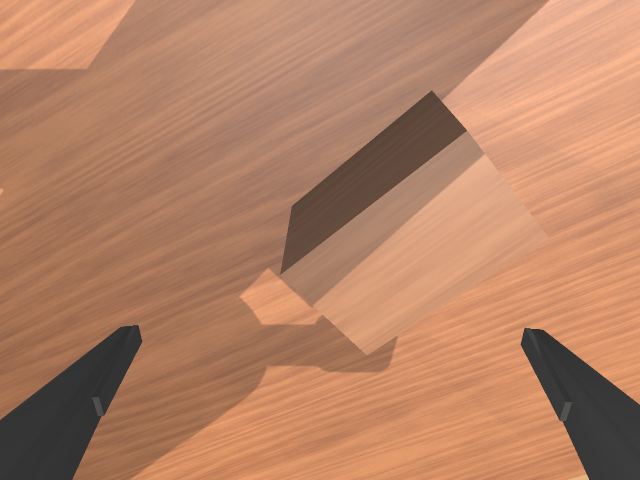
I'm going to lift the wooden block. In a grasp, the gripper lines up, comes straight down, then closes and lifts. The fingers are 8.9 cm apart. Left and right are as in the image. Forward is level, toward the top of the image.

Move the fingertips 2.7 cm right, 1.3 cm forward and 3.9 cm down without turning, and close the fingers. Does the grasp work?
Yes

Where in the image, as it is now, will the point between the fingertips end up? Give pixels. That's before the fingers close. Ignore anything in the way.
(423, 213)

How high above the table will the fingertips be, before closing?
1.3 cm

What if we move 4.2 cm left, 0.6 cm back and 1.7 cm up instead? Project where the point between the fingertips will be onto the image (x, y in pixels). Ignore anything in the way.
(129, 406)
